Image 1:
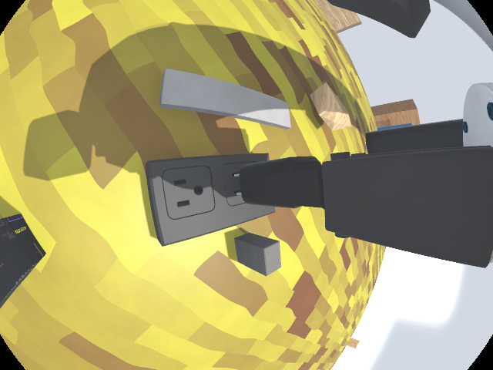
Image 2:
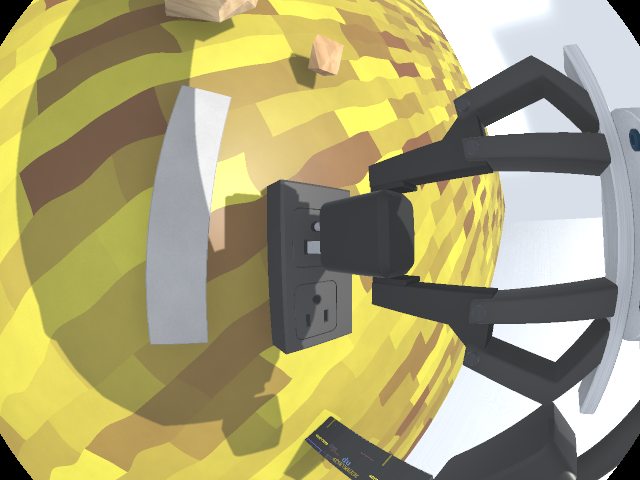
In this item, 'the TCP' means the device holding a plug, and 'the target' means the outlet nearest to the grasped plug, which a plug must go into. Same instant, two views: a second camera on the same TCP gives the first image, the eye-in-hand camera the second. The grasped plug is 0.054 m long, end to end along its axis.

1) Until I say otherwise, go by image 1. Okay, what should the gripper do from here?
It's lined up and straight, so push it straight in.
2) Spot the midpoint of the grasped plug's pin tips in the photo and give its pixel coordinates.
(244, 183)
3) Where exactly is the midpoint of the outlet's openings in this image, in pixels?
(243, 182)
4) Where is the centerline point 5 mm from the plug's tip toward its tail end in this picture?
(248, 182)
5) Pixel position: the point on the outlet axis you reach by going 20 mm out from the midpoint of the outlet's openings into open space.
(262, 181)
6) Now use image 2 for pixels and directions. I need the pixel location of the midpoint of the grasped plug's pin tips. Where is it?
(317, 237)
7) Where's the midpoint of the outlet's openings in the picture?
(315, 237)
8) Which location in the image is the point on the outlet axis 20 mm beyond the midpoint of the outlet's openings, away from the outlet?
(340, 236)
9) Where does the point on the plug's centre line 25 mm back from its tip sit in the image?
(349, 236)
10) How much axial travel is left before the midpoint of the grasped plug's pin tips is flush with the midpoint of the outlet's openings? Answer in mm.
1.1 mm
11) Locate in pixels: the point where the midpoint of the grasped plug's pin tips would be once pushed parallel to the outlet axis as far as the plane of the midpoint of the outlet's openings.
(316, 237)
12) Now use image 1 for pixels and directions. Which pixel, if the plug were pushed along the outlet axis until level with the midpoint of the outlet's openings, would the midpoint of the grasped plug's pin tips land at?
(243, 183)
